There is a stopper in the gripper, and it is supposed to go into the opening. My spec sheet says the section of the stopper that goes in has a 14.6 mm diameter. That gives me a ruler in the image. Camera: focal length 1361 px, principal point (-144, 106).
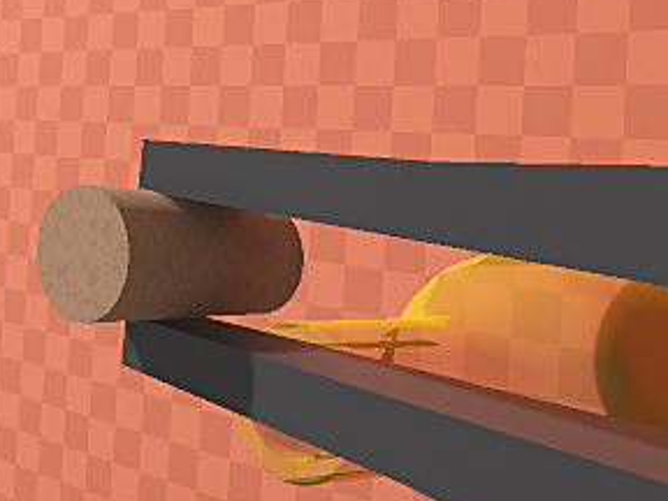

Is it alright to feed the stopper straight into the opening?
No. Shift the stopper 18 mm toward the bottom of the picture and 11 mm to the far side. Then guide it straight in.

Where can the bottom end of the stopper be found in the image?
(258, 257)

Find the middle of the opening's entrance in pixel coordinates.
(292, 402)

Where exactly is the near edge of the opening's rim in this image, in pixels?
(339, 404)

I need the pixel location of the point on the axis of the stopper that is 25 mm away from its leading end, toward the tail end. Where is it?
(103, 253)

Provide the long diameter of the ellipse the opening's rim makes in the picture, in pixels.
118 px

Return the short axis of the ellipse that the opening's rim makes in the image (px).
90 px

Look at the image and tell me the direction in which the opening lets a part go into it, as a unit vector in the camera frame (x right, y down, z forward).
[0.85, 0.07, 0.53]

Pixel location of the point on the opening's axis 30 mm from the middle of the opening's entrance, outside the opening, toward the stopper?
(124, 414)

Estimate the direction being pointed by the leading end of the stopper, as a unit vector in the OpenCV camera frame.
[0.85, 0.07, 0.52]

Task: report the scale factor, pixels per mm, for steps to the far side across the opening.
6.0

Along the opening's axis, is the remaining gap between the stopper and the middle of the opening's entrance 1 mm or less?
no

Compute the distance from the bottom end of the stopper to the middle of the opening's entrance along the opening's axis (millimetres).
16 mm

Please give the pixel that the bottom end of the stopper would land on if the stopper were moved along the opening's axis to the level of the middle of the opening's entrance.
(347, 258)

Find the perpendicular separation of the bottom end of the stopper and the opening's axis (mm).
21 mm
